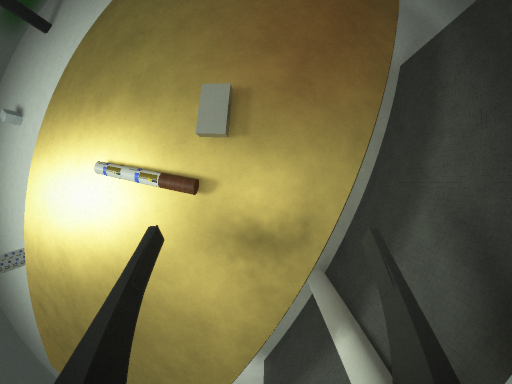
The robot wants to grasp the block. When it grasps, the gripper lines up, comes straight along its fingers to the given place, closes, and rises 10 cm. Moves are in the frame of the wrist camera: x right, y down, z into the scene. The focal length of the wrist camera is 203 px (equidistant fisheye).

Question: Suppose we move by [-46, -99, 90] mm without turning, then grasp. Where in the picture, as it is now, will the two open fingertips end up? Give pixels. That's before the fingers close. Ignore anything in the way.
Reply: [164, 117] and [266, 111]

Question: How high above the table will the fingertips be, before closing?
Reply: 15 mm

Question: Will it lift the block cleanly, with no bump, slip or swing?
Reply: Yes.

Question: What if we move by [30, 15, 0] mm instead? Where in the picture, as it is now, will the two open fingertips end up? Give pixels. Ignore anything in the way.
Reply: [216, 263] and [402, 255]

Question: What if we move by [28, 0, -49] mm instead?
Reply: [174, 271] and [471, 248]
